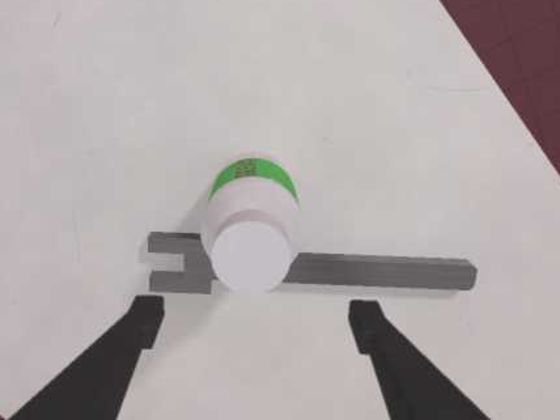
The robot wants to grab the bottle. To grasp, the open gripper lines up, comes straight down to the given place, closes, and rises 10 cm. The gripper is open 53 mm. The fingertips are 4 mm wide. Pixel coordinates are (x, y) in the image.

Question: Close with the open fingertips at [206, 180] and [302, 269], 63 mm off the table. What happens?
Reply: It's held firmly, and lifts cleanly.
